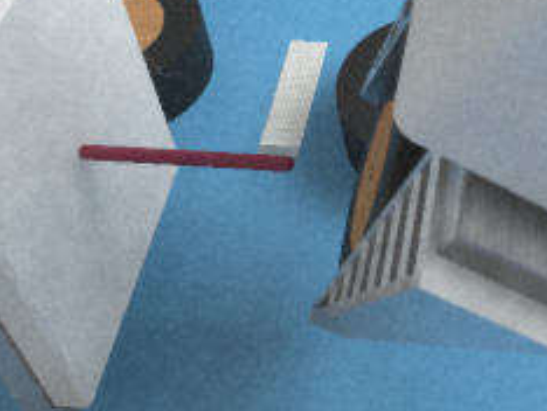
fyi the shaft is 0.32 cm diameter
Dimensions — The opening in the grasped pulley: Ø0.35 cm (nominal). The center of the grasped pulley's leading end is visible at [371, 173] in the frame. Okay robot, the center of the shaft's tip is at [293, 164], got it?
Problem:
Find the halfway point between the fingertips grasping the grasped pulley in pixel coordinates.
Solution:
[354, 199]

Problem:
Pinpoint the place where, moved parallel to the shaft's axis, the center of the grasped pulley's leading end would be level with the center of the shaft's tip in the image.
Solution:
[294, 169]

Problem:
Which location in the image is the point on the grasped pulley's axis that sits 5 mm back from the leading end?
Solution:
[395, 179]

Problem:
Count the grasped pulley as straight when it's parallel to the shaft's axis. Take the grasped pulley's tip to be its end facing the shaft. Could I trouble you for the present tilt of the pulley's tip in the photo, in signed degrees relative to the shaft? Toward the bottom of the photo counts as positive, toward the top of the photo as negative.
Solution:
-10.8°

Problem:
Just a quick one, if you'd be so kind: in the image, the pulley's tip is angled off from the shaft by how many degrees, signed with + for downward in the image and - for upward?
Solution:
-10.8°

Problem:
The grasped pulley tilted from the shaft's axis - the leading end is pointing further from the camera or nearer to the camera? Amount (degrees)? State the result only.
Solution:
Nearer, 17.4°

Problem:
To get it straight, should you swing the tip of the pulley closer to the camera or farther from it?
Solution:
farther

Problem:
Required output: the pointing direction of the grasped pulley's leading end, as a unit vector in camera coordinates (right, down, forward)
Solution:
[-0.95, -0.27, -0.14]
